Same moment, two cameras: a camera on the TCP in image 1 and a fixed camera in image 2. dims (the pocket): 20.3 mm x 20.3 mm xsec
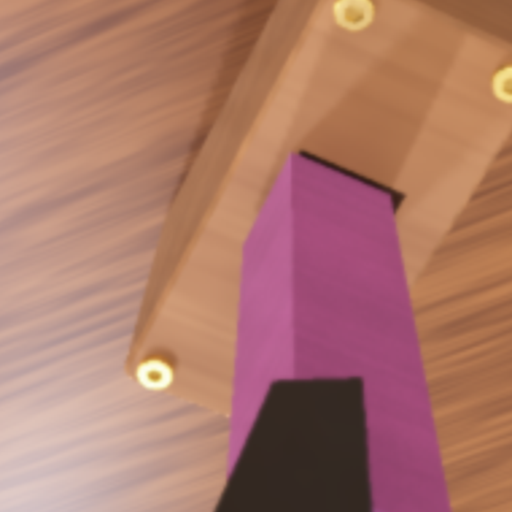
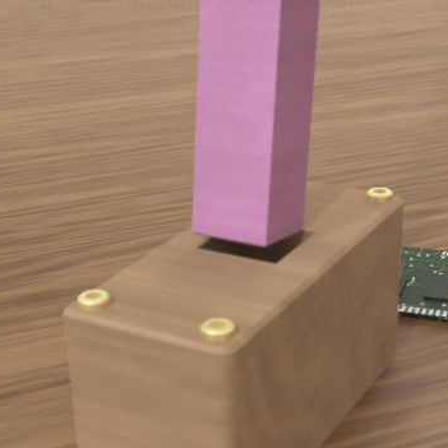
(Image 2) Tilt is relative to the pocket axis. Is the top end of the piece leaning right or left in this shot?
Right.
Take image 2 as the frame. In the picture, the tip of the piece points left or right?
left
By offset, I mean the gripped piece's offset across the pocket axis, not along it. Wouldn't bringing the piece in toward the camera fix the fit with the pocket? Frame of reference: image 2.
Yes
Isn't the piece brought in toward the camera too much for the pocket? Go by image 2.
No
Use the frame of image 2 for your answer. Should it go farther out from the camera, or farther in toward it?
Farther in toward the camera, 0.8 mm.
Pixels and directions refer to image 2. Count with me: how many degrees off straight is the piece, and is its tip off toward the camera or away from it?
8 degrees, toward the camera.
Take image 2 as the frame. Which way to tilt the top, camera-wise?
Toward the camera.
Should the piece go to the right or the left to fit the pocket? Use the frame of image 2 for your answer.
It should go to the right.
